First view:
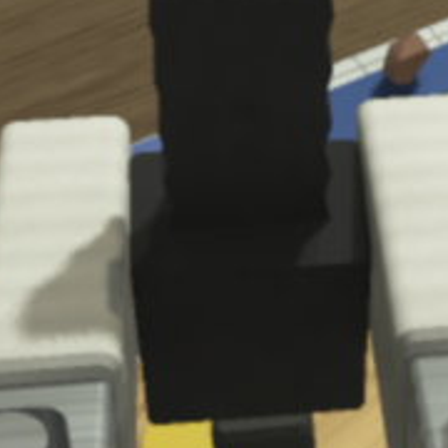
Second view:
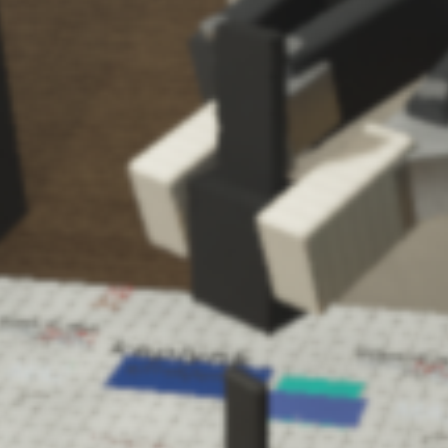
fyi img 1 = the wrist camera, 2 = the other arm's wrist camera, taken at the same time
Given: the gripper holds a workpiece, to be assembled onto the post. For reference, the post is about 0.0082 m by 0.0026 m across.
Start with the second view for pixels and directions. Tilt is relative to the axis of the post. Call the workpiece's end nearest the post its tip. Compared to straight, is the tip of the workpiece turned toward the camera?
Yes

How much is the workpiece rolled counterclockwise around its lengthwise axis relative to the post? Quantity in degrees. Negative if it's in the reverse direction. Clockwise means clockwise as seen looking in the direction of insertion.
0

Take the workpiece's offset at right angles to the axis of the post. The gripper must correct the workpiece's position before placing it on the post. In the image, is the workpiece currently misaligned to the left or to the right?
To the right

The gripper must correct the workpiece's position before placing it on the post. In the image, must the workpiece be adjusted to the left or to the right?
To the left

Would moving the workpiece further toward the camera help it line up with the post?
Yes

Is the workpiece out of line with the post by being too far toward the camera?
No

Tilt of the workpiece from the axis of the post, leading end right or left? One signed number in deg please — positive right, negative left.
1
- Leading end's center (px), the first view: (253, 358)
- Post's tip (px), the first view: (261, 420)
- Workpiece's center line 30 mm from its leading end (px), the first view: (244, 93)
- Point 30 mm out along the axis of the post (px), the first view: (231, 175)
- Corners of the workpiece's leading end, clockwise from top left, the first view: (145, 307), (353, 292), (366, 411), (147, 429)
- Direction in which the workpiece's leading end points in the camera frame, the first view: [-0.02, 0.73, 0.69]
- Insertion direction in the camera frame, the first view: [0.03, 0.75, 0.66]
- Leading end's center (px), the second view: (253, 305)
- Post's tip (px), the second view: (246, 374)
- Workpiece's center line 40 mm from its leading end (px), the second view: (250, 35)
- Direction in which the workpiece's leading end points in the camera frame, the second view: [-0.01, 0.92, 0.39]
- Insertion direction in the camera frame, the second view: [-0.03, 0.90, 0.44]
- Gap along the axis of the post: 10.9 mm
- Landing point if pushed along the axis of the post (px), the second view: (253, 369)
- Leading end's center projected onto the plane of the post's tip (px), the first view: (263, 438)
